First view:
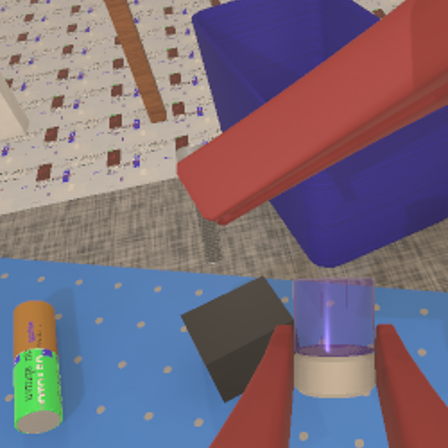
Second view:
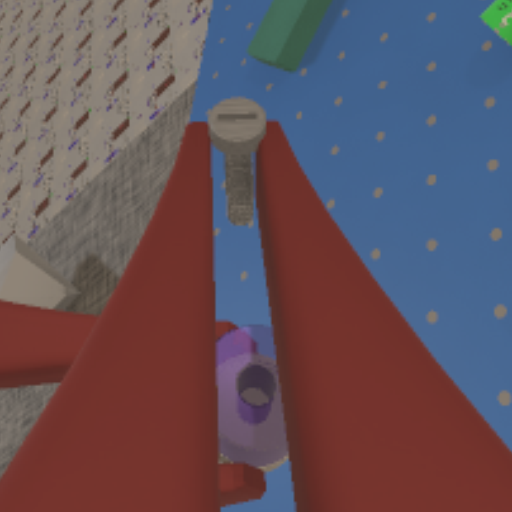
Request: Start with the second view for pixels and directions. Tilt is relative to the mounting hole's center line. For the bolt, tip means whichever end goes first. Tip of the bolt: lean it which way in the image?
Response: Left
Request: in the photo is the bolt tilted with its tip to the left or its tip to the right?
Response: right
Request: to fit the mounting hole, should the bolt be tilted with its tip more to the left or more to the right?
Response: left
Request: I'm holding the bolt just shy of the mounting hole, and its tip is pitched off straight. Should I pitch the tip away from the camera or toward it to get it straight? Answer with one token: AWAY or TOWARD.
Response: AWAY
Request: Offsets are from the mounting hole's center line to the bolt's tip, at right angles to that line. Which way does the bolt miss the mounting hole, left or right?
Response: left
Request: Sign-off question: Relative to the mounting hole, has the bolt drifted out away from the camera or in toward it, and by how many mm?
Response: Out away from the camera, 28.5 mm
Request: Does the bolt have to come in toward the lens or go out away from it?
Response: in
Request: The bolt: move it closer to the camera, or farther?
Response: Closer
